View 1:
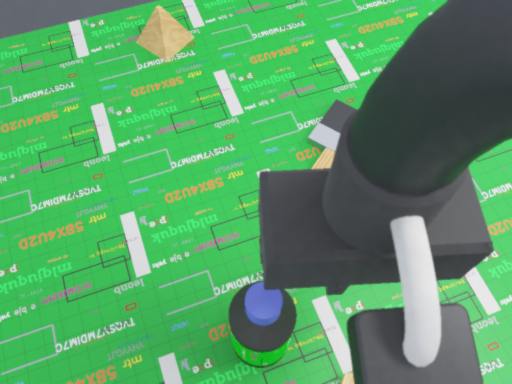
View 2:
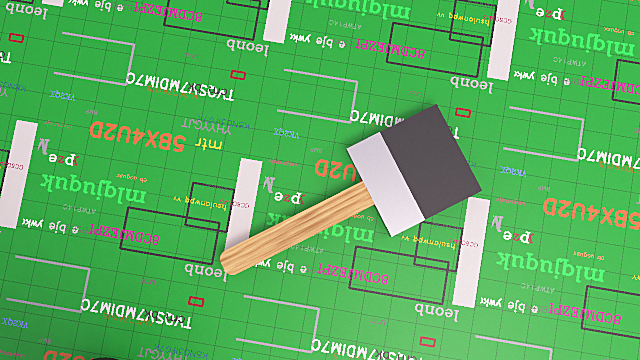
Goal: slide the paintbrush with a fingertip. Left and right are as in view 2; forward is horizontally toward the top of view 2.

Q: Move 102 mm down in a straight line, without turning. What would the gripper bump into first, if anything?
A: The bottle
